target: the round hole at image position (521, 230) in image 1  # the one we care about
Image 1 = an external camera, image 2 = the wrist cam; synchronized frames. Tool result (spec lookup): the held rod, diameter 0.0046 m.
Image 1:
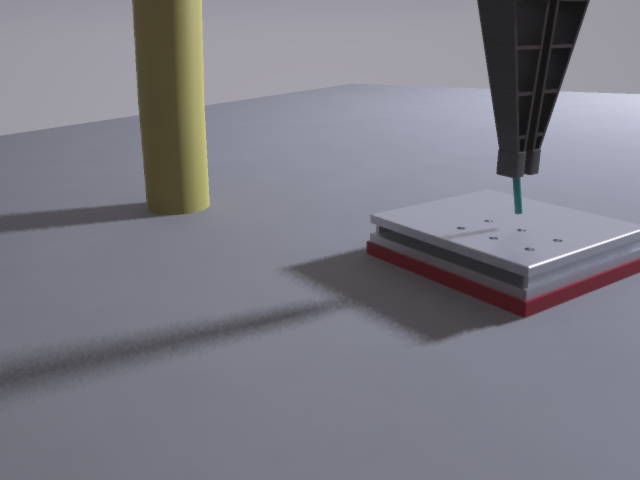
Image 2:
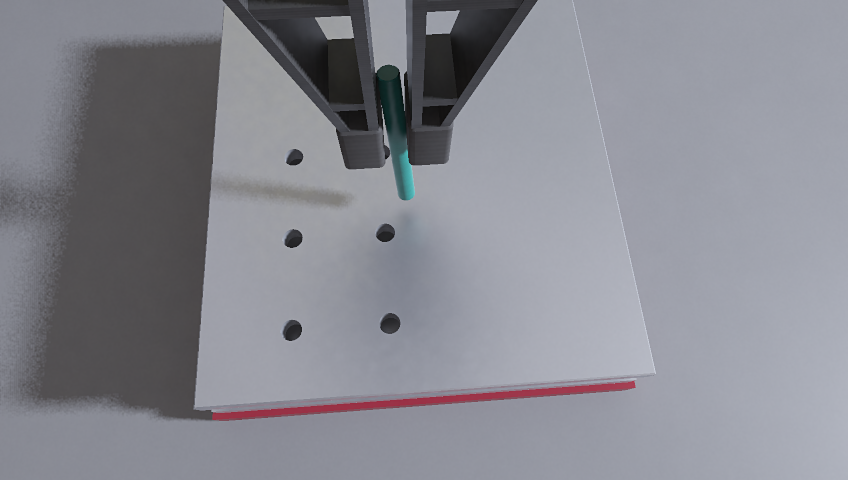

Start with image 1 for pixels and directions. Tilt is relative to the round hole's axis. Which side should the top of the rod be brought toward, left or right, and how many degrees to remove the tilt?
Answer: Right, 8°
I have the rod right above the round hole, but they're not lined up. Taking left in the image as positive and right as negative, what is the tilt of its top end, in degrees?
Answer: 8°
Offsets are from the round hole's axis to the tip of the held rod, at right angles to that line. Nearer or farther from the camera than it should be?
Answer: farther
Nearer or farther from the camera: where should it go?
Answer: nearer
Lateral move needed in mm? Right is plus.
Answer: 2.4 mm
